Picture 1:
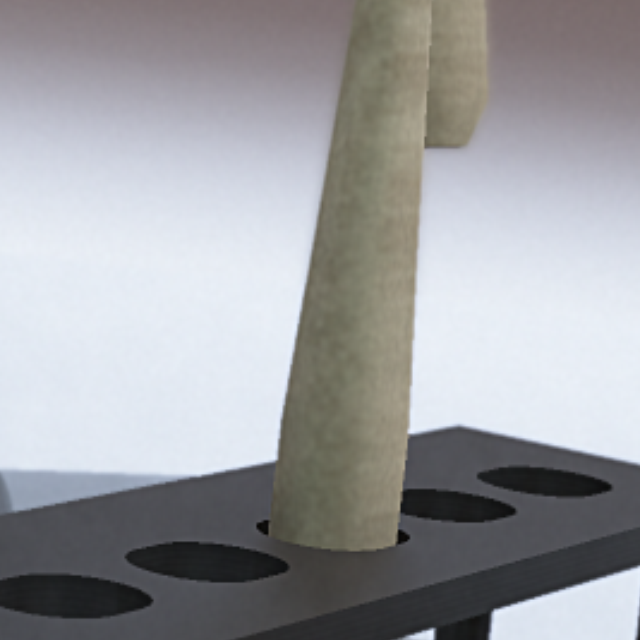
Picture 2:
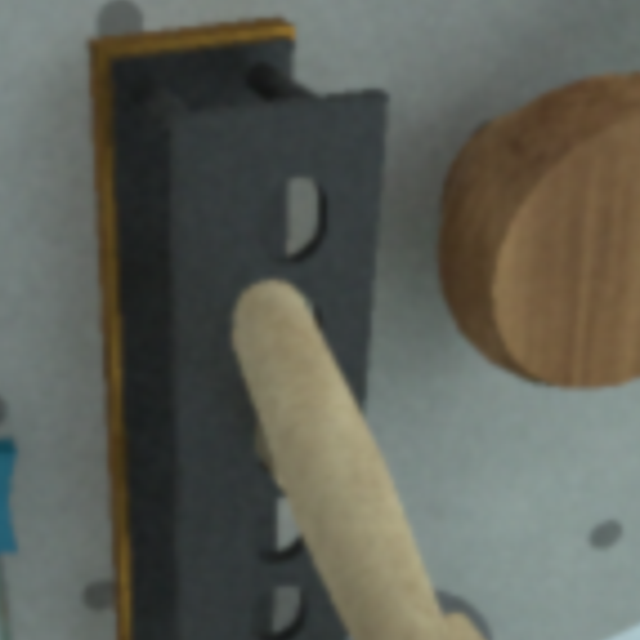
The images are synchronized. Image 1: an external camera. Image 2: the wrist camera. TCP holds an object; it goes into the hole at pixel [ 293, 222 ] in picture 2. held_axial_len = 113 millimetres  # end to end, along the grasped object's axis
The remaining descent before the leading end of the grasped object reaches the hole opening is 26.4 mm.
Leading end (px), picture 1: [433, 147]
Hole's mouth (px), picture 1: [545, 481]
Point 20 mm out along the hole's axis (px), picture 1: [572, 247]
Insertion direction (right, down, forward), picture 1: [-0.11, 0.99, 0.05]
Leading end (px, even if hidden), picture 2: [263, 311]
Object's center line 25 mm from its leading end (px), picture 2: [301, 402]
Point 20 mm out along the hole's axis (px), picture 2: [350, 275]
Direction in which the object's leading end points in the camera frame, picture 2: [0.00, -0.47, 0.88]
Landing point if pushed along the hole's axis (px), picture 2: [198, 236]
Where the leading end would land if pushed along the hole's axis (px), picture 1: [398, 449]

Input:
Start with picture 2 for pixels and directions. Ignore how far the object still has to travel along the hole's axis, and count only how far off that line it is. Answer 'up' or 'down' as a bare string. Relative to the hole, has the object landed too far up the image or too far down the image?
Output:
down

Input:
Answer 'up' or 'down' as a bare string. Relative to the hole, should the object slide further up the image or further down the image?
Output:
up

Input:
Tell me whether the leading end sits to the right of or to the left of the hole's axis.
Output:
Left

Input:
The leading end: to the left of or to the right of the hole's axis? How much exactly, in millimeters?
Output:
14.0 mm left

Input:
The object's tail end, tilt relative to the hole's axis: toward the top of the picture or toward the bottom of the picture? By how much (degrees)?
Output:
2° up

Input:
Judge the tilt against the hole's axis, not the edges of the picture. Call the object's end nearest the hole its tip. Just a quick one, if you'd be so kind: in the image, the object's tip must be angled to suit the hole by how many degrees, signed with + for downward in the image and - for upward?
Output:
-2°

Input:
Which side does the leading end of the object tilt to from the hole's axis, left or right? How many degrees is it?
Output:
11° right

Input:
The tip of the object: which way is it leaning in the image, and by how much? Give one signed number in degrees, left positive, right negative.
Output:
-11°
